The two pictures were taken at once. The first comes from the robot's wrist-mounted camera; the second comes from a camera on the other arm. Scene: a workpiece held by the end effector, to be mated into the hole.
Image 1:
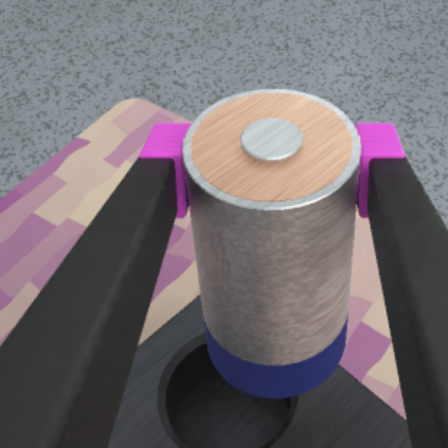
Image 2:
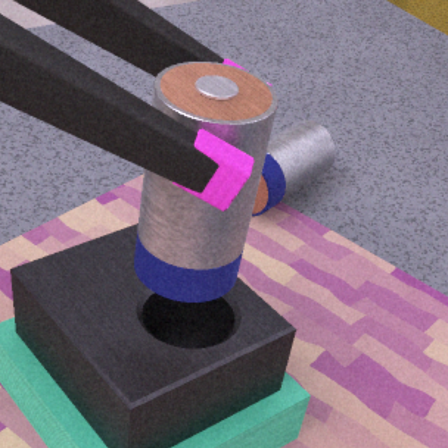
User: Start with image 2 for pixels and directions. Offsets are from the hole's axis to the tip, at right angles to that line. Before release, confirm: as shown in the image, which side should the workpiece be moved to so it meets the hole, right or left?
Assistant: Right
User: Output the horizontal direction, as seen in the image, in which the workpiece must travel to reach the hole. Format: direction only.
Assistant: right
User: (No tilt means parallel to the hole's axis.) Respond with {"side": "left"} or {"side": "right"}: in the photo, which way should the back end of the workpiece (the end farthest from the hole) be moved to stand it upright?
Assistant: {"side": "left"}
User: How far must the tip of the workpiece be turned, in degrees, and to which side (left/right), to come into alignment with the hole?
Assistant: 2.5 degrees, right
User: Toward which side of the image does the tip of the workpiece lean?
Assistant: Left
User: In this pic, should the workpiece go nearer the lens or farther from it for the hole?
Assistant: Farther
